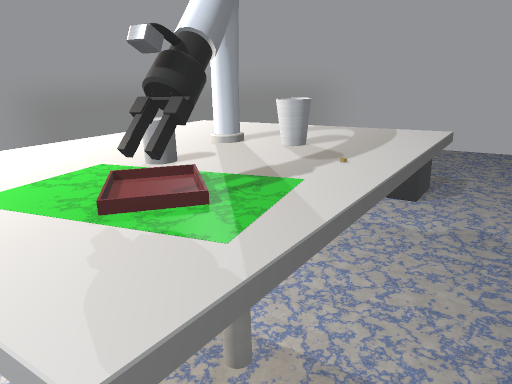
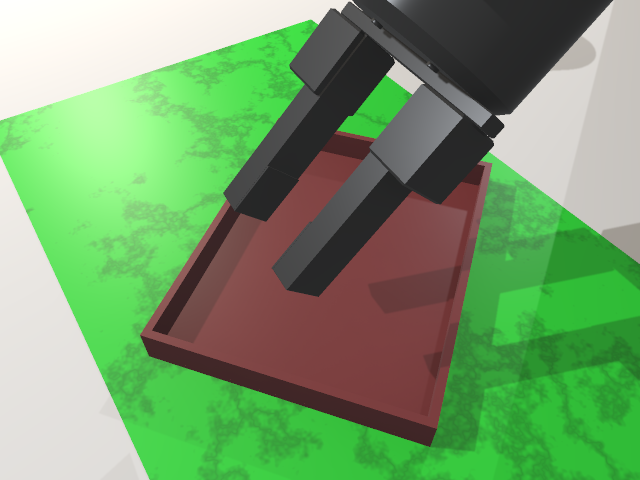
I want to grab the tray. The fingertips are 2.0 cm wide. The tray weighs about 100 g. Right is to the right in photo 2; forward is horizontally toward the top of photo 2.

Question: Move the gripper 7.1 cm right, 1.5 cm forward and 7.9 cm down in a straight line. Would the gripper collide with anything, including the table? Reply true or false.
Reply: true
